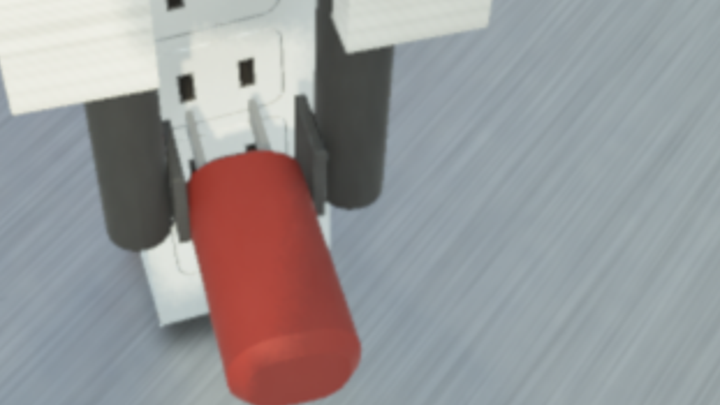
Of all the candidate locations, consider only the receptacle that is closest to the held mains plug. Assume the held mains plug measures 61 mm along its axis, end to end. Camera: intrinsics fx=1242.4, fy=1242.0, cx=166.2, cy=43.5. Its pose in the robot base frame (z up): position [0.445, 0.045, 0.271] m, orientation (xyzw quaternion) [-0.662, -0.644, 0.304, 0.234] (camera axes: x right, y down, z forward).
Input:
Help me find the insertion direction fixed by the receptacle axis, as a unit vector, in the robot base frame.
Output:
[-0.97, -0.26, 0.00]
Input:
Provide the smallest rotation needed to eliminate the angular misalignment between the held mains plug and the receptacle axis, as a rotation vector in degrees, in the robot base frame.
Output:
[0, 0, 4]
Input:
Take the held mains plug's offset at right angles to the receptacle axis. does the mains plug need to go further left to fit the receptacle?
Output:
no
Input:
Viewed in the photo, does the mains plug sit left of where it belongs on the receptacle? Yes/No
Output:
Yes
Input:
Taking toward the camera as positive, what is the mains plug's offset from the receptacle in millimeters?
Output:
-1.3 mm
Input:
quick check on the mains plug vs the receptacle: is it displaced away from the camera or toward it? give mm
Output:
away from the camera, 1.3 mm
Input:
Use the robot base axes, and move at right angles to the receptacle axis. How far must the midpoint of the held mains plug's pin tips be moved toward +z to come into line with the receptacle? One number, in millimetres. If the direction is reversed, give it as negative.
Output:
1.5
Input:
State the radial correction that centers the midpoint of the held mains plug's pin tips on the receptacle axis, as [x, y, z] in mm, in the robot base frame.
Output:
[-0.4, 1.5, 1.5]
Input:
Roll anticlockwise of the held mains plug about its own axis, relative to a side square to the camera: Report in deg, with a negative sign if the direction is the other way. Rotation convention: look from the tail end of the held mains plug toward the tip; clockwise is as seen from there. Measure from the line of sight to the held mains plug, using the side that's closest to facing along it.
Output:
-8
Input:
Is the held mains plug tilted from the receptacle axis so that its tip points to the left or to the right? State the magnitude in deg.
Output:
4 degrees right
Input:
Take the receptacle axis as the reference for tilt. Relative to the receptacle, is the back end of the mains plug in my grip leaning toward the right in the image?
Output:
No
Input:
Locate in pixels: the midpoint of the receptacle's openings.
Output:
(216, 80)
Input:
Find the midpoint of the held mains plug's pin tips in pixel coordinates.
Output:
(220, 114)
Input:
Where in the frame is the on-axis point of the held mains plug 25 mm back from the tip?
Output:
(249, 212)
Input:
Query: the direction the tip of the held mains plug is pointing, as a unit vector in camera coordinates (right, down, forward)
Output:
[-0.18, -0.69, 0.70]
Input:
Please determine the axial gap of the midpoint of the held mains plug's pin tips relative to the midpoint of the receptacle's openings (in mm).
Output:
7.6
